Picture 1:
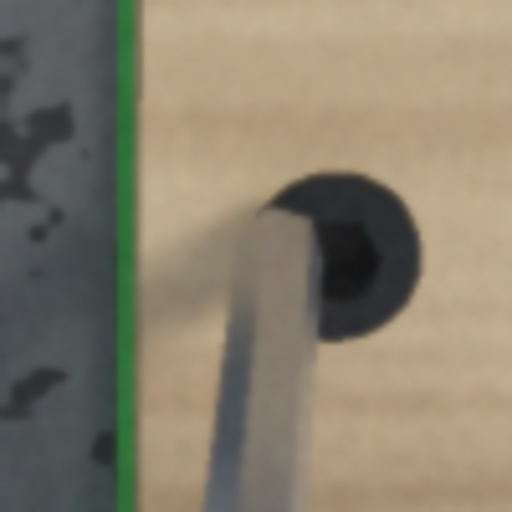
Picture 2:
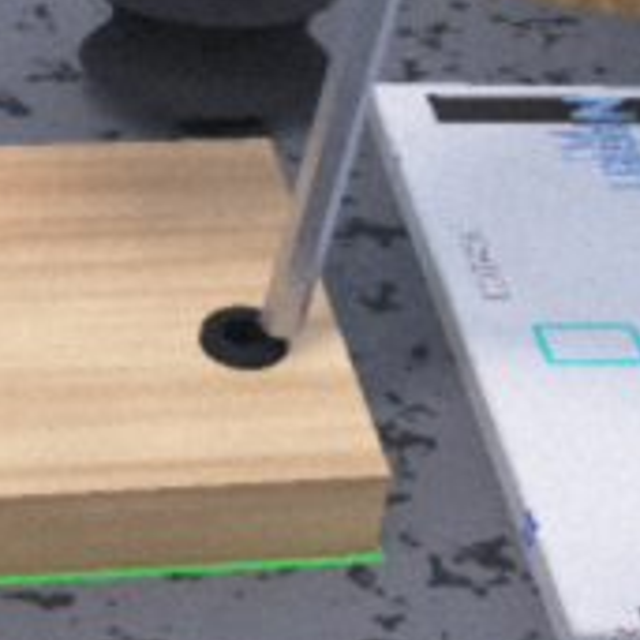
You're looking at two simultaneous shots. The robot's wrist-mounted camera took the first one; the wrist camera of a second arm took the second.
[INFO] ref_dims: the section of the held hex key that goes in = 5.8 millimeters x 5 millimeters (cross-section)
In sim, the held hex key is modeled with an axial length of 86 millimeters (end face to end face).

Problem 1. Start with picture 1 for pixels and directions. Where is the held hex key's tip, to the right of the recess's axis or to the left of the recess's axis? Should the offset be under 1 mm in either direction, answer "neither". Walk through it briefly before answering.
Tip at (280, 245), recess at (336, 262)
Gap along the axis ≈ 1.9 mm
Pushed straight in, it lands at (277, 235)
Its miss has a component of 49.5 px to the left
Scale that way ≈ 15.09 px/mm
Offset = 49.5 / 15.09 = 3.3 mm
Final answer: Left
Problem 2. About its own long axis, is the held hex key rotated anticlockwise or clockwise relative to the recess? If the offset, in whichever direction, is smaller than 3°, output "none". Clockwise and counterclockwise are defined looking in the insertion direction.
Clockwise
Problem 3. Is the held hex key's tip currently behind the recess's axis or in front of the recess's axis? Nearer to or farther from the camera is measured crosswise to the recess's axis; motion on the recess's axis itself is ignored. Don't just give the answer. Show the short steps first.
Picture 1: tip at (280, 245), recess at (336, 262)
Picture 2: tip at (280, 328), recess at (245, 331)
Let g be the gap along the axis, d the offset away from picture 1's camera, and s the offset to the right in picture 1
s ≈ -3.3 mm
In picture 1 it looks -2.1 mm out along the axis: 0.36 g + 0.93 d + 0.02 s = -2.1
In picture 2 it looks 1.0 mm out along the axis: 0.79 g + 0.52 d - 0.31 s = 1.0
Solving: g = 1.9 mm, d = -2.9 mm
Final answer: In front
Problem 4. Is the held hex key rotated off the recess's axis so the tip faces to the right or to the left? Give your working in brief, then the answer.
Tip at (280, 245)
30 mm back along its center line: (263, 430)
If it were straight, that would be at (324, 426)
The difference has a component of 60.4 px to the left
At about 17.54 px/mm, that's 60.4 / 17.54 = 3.4 mm
Its back end leans asin(3.4 / 30) = 7° that way, so its tip points to the right
Final answer: Right
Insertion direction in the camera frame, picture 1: [-0.03, -0.30, 0.95]
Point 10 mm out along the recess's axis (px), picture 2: (253, 268)
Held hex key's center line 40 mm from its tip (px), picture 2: (358, 52)
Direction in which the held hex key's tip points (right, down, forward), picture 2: [-0.19, 0.73, 0.65]
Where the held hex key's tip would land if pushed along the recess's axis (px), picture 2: (278, 339)
